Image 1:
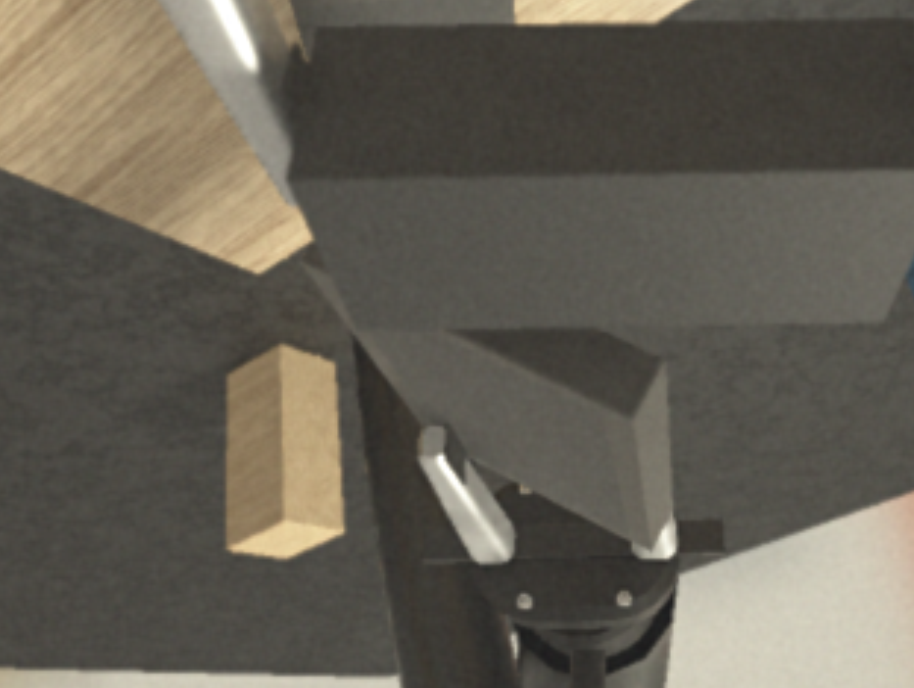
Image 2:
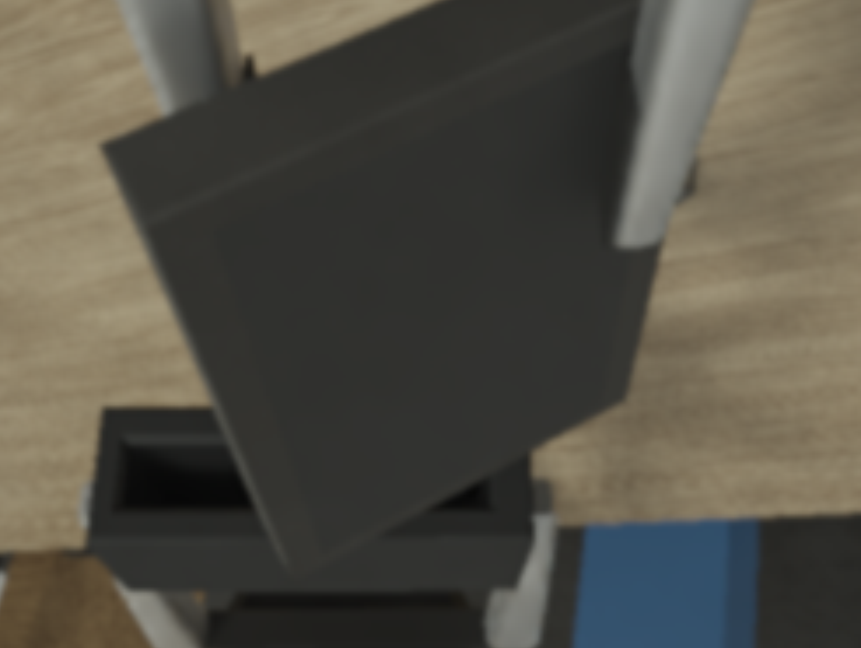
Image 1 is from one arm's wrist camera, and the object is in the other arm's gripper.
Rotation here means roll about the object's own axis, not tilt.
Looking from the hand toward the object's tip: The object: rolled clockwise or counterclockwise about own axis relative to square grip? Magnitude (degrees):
Counterclockwise, 29°
